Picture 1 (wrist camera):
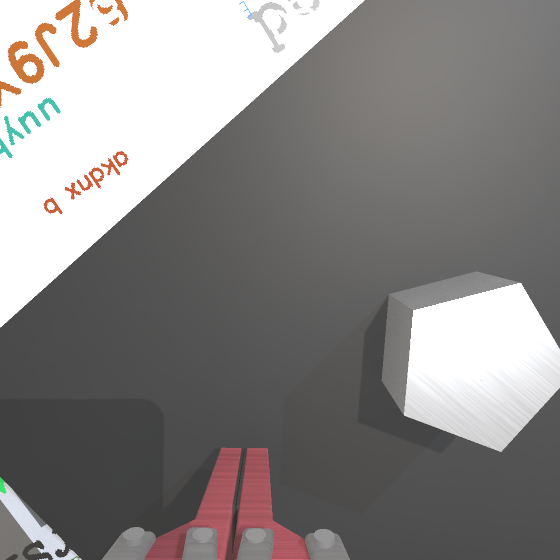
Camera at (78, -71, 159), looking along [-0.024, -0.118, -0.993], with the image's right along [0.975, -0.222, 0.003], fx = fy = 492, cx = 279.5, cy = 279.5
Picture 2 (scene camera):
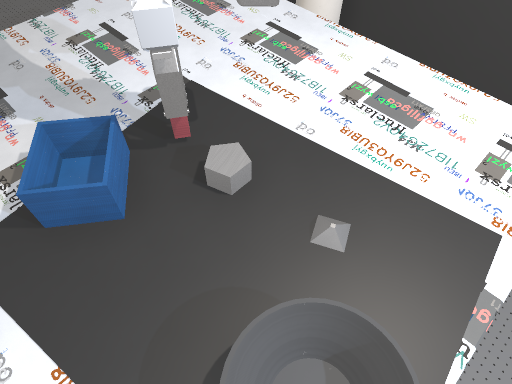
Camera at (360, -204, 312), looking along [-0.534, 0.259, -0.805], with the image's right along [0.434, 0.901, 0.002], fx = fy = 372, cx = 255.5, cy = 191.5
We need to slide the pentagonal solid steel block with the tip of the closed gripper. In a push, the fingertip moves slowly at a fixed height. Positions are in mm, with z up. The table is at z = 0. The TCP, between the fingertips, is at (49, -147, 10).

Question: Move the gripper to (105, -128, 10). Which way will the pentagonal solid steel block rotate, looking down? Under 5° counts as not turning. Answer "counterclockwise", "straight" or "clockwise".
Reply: straight
